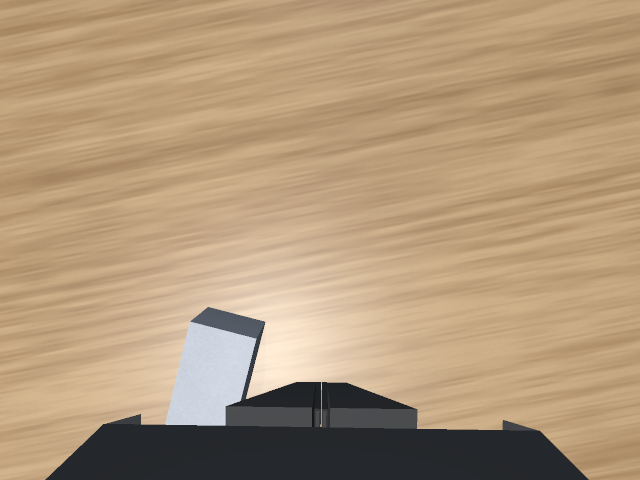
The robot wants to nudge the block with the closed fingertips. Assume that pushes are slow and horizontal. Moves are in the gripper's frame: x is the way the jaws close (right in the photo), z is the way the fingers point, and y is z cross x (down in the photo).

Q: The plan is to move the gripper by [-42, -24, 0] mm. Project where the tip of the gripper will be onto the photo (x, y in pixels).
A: [199, 335]

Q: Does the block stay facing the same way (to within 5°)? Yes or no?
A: No
